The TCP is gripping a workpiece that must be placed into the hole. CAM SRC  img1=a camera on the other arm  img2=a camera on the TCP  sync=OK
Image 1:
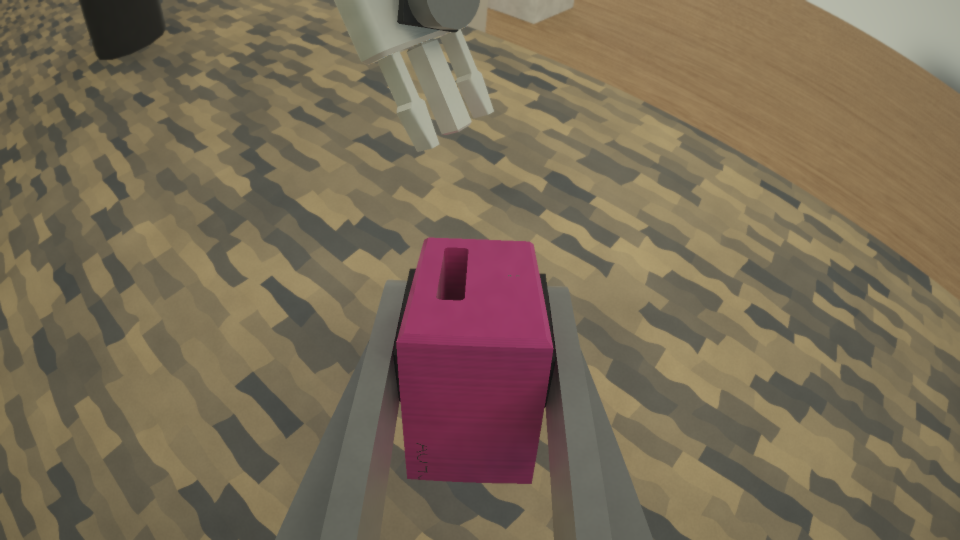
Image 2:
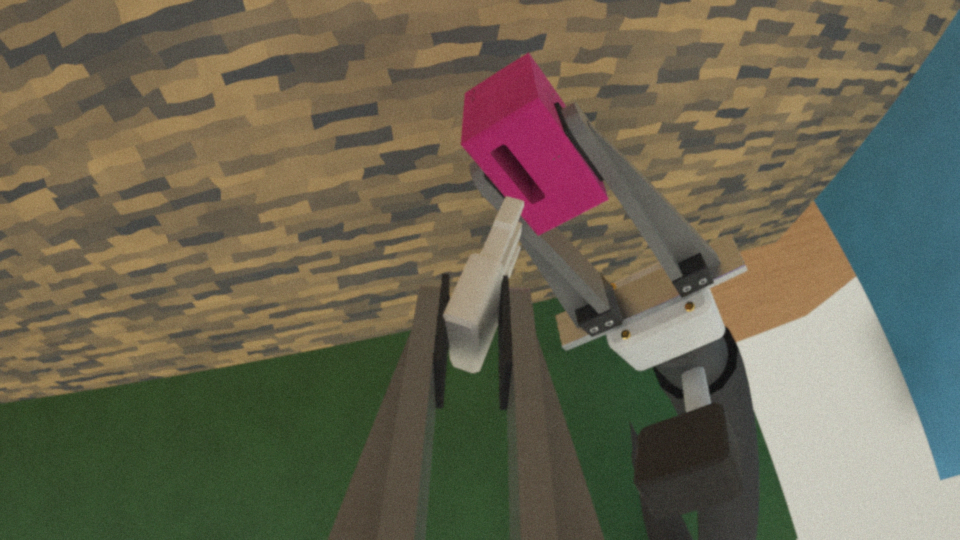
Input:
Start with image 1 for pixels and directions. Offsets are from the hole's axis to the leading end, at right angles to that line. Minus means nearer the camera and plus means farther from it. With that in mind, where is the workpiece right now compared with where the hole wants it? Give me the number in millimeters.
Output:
+5.4 mm
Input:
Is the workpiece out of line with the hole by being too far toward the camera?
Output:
No
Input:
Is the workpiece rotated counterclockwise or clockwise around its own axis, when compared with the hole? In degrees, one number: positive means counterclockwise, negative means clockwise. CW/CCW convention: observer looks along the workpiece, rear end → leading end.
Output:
-37
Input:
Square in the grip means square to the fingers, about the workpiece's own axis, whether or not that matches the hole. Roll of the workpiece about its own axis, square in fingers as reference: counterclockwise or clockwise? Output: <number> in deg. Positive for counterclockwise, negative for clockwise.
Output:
2
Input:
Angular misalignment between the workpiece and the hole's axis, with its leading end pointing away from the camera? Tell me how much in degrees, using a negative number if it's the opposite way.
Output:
-3
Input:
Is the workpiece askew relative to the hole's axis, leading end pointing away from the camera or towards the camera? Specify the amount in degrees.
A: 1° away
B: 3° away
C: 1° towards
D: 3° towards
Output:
D
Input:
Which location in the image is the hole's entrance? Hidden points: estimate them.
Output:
(453, 271)
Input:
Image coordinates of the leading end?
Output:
(457, 130)
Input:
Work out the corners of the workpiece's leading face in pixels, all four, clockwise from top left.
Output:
(416, 152), (478, 115), (494, 110), (432, 148)
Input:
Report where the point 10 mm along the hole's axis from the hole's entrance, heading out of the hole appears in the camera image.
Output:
(454, 228)
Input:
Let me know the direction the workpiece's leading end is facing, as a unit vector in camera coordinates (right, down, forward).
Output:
[0.37, 0.84, 0.39]
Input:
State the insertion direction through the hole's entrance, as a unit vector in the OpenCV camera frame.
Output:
[-0.03, 0.89, 0.45]
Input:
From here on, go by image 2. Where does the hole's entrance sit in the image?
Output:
(519, 175)
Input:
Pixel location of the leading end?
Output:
(513, 224)
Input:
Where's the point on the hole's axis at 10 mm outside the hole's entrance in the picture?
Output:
(520, 194)
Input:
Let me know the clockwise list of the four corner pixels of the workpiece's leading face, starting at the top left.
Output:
(505, 195), (524, 201), (520, 250), (503, 245)
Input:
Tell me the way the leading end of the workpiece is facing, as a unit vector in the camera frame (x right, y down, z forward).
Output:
[0.35, -0.78, 0.51]
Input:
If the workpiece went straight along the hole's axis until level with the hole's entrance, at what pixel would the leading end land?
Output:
(509, 163)
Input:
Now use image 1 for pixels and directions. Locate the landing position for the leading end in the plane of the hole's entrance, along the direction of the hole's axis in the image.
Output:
(455, 260)
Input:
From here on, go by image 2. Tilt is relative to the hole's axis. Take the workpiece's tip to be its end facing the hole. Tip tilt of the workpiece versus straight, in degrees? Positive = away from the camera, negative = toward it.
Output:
-11°
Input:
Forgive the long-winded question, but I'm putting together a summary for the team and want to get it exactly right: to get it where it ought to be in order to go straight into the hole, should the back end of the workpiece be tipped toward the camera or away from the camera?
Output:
Toward
